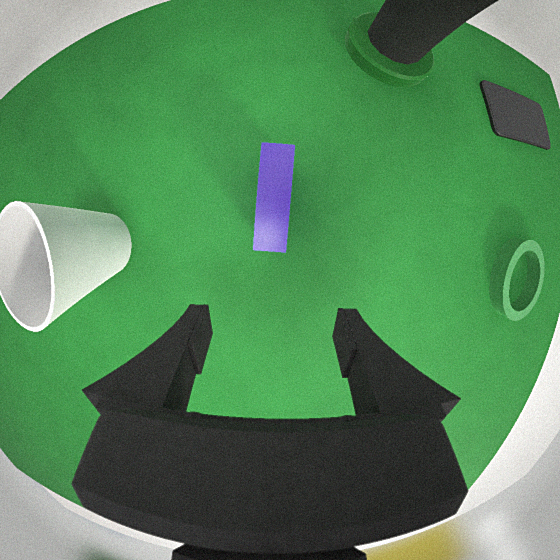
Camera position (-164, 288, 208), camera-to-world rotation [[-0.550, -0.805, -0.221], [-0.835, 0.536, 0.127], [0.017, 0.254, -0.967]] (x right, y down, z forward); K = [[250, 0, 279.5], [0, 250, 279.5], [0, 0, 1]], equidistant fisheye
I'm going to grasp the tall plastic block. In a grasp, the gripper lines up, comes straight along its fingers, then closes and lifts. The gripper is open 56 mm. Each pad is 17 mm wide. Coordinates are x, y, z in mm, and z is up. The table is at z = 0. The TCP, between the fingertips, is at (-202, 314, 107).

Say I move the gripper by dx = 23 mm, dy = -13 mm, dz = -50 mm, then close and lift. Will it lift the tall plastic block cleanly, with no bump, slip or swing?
Yes.
